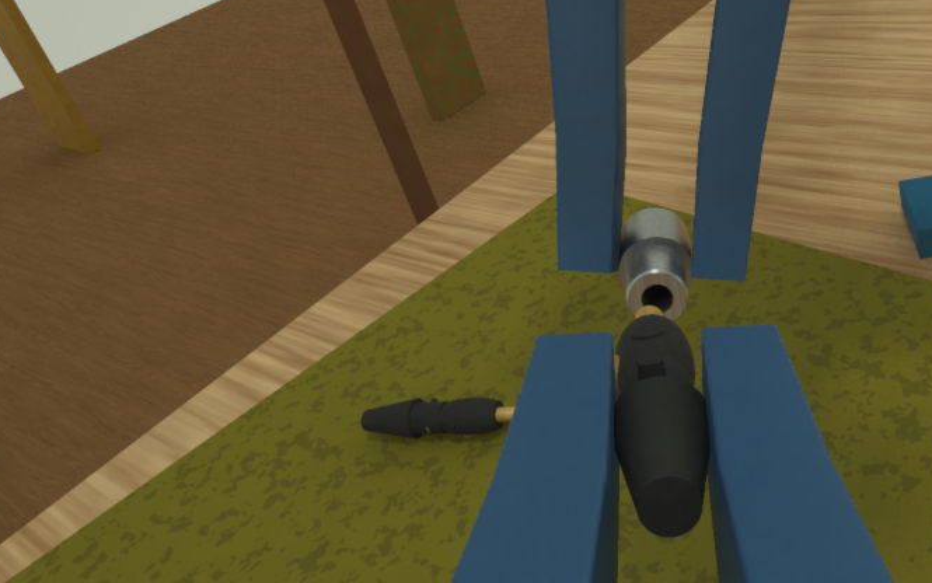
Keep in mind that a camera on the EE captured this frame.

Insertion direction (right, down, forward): [-0.02, -0.30, 0.95]
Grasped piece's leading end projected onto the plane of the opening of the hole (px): (648, 289)
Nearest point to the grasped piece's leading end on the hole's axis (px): (658, 328)
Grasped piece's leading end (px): (649, 318)
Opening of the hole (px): (657, 299)
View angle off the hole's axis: 26°
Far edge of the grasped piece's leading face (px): (649, 332)
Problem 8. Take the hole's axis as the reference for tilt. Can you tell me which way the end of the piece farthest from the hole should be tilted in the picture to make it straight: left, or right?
Left
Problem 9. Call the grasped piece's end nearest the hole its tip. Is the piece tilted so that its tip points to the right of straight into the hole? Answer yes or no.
no
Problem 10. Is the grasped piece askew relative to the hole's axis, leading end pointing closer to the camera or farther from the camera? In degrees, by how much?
8° farther
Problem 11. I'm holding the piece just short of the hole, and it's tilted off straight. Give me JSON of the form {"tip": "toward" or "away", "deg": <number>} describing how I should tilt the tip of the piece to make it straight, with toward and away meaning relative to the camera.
{"tip": "toward", "deg": 8}
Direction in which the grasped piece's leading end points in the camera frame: [-0.04, -0.16, 0.99]
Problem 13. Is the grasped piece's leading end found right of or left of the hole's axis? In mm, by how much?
1 mm left
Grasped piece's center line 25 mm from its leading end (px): (655, 380)
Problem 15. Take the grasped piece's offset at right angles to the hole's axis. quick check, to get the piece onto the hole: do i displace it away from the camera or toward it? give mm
away from the camera, 2 mm
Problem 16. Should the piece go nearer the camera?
No
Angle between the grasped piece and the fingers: 14°
